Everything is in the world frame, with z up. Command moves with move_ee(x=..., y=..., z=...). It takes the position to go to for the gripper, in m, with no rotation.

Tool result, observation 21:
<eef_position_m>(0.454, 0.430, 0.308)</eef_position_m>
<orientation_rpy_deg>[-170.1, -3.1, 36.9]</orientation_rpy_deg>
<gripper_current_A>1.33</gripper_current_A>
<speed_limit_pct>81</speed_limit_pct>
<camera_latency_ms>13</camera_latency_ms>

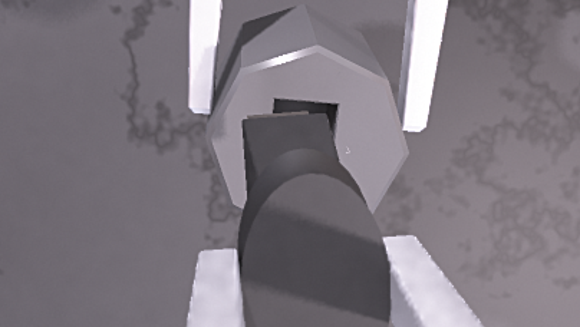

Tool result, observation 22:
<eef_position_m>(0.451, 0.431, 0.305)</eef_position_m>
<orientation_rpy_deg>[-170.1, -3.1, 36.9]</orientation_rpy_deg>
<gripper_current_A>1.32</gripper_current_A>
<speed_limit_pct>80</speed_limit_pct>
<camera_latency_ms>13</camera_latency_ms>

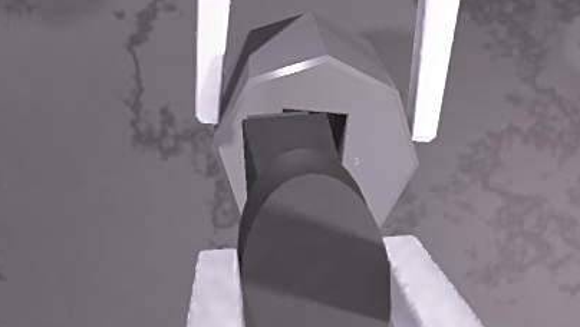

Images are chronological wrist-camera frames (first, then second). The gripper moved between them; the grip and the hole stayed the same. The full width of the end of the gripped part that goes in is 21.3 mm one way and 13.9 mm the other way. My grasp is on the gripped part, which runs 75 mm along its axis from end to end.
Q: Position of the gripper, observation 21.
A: (0.454, 0.430, 0.308)
